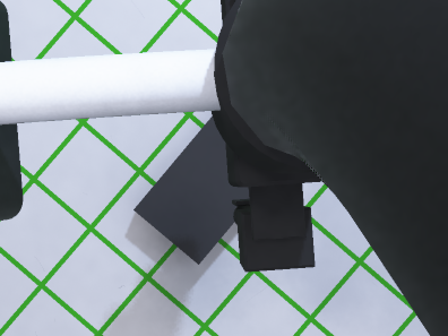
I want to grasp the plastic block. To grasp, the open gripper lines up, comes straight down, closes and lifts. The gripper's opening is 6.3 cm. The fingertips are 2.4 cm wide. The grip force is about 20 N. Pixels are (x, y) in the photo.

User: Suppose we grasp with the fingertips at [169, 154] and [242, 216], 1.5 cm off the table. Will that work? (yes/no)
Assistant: yes
